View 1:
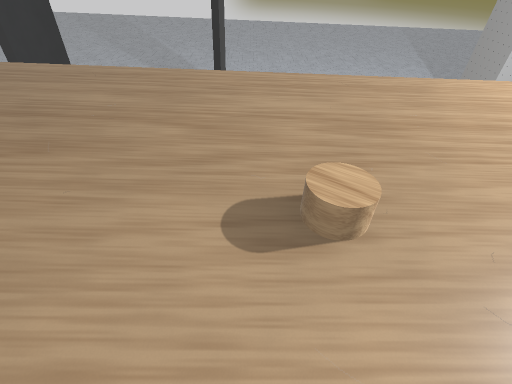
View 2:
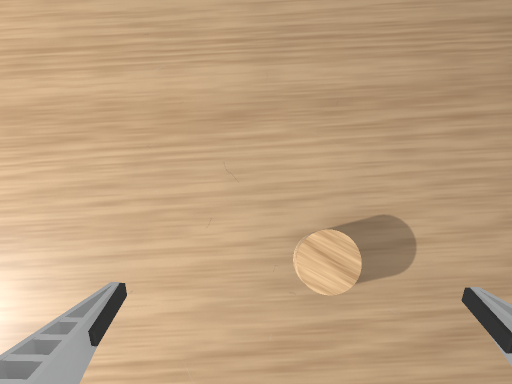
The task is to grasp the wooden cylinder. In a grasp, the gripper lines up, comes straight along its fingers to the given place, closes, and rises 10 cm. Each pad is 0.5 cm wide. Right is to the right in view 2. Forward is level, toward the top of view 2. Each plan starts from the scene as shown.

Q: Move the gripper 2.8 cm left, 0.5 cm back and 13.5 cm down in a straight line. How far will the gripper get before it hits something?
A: About 11.2 cm

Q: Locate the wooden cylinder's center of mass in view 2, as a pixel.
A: [325, 261]

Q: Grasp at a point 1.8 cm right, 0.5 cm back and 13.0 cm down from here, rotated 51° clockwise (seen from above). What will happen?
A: A finger catches its edge, and pushes it aside.

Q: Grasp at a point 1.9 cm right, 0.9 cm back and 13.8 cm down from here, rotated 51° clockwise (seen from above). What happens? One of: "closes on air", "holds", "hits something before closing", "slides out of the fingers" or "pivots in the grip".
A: hits something before closing

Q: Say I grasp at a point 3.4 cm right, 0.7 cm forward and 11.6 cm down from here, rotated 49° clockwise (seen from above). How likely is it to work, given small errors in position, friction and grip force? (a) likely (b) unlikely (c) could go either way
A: a

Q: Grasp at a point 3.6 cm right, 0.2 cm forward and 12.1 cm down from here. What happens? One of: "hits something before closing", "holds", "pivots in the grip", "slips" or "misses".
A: holds

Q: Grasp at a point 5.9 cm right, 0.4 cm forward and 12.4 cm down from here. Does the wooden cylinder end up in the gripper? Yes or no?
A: Yes

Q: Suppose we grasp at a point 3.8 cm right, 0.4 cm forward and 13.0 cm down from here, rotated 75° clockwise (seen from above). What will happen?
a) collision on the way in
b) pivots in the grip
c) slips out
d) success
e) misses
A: d
